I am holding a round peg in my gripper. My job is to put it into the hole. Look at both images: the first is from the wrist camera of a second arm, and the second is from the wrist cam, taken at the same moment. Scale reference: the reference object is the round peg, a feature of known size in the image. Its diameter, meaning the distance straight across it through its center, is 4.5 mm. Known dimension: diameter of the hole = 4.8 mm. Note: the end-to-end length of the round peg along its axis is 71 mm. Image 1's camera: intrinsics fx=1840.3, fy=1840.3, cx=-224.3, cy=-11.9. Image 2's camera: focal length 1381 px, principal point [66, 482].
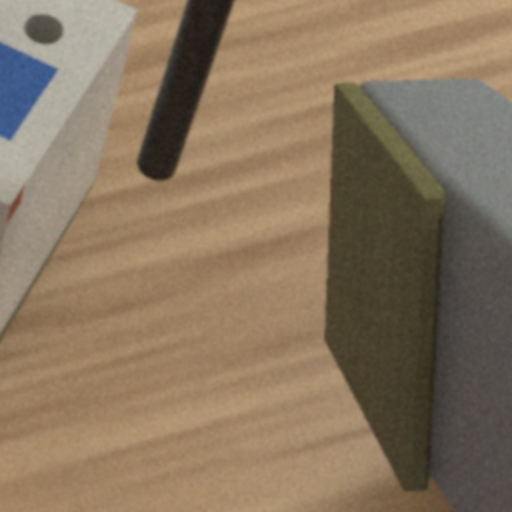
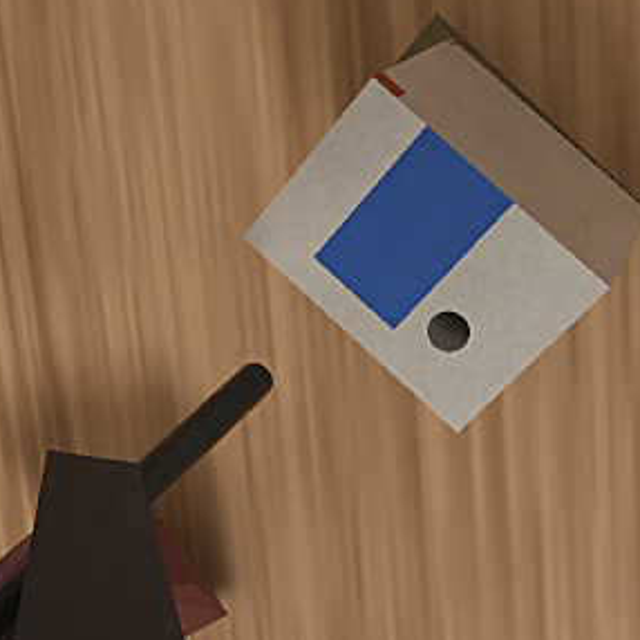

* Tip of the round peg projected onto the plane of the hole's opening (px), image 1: [153, 174]
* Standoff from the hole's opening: 2.0 mm
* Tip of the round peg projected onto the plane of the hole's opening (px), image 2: [260, 375]
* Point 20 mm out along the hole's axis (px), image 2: [401, 388]
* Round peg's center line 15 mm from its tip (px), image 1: [183, 82]
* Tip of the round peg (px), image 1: [156, 164]
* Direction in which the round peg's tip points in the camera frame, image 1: [-0.04, 0.65, 0.75]
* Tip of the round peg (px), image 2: [255, 380]
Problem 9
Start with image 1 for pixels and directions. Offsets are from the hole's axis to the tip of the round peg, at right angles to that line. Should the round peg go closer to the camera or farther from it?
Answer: Farther
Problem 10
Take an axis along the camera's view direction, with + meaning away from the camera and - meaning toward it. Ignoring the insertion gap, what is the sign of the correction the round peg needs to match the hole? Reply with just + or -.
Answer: +
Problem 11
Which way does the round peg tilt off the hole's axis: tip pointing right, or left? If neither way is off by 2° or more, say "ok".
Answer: ok
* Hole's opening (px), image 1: [43, 29]
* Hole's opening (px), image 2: [448, 331]
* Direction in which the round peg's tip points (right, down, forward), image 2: [0.47, -0.39, 0.79]
